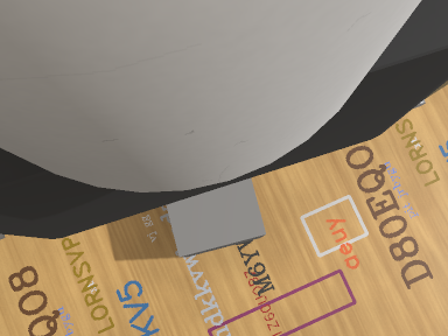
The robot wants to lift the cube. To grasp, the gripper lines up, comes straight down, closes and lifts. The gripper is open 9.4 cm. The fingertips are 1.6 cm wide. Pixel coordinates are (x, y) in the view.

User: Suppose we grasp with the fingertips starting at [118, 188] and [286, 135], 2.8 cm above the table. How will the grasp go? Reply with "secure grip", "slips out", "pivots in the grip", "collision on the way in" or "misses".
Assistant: secure grip
